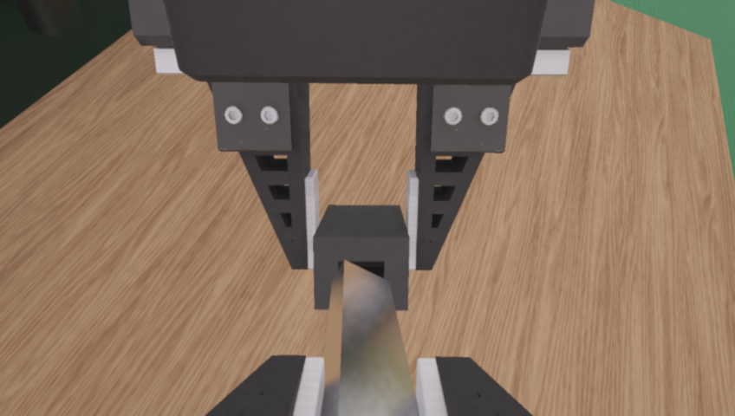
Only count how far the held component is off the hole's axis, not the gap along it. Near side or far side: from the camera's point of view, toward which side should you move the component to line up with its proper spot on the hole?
Far side
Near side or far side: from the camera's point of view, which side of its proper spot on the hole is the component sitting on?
Near side
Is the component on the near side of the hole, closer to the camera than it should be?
Yes
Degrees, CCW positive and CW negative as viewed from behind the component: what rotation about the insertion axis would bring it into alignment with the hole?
27°
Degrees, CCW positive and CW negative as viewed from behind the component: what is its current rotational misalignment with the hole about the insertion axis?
-27°
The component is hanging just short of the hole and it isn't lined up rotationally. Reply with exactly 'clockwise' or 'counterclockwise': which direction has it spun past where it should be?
clockwise
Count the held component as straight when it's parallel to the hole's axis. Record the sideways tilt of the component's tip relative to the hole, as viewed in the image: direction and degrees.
Left, 3°
